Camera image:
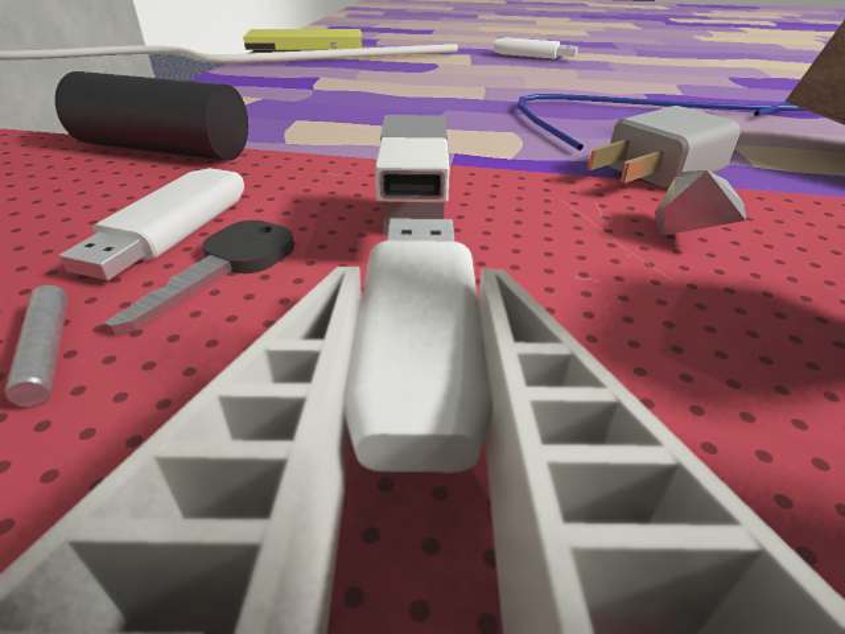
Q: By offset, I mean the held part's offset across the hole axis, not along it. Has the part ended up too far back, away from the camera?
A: Yes
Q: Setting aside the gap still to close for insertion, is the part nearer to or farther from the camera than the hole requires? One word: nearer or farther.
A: farther
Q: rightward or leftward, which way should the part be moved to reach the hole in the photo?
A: leftward
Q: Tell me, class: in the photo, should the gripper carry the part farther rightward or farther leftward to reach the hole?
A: It should carry it farther leftward.
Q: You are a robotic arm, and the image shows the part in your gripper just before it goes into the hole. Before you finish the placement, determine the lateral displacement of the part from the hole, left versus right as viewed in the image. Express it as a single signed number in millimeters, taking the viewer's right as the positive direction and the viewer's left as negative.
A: +2.1 mm
